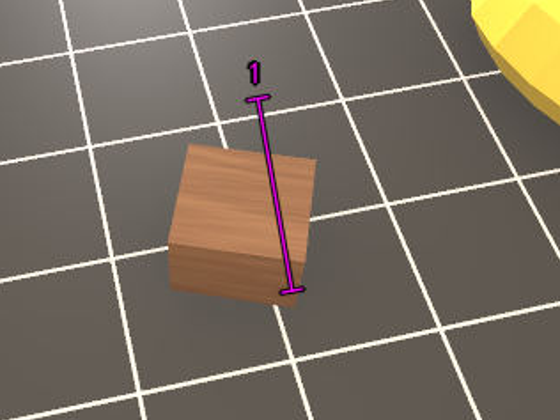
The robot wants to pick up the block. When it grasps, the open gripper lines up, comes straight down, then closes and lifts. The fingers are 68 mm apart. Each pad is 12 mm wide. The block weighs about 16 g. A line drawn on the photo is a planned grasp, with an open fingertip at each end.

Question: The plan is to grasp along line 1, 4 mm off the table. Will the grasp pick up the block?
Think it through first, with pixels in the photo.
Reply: Open fingertips: (257, 98) and (292, 290)
Way in: a finger hits the block at (305, 262).
Answer: No.
